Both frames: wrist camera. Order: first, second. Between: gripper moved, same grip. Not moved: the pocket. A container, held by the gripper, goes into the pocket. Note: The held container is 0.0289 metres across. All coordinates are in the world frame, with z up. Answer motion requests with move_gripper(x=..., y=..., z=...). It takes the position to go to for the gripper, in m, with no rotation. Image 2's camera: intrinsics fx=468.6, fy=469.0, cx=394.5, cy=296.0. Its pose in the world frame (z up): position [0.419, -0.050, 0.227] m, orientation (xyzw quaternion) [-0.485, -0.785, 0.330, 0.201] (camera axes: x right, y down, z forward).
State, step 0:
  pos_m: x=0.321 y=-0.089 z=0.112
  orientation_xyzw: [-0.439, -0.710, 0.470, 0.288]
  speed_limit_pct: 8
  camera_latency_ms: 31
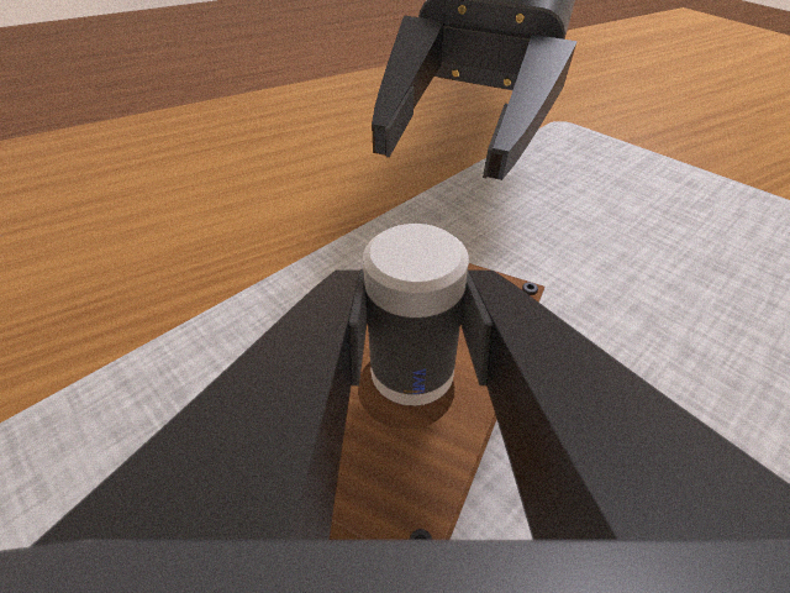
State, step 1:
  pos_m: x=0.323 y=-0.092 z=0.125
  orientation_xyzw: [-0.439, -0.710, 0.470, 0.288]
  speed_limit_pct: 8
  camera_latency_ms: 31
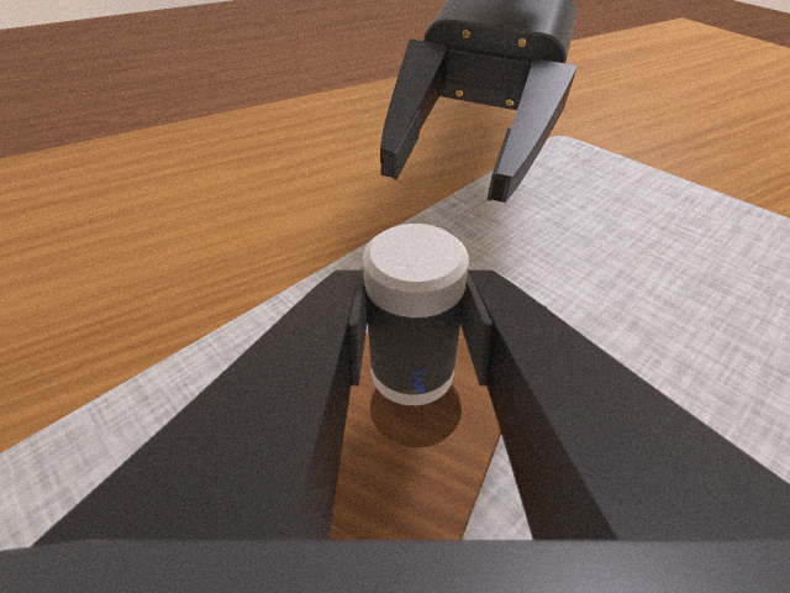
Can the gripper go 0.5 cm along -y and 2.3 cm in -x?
move_gripper(x=0.300, y=-0.097, z=0.125)

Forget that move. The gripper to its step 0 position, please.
move_gripper(x=0.321, y=-0.089, z=0.112)
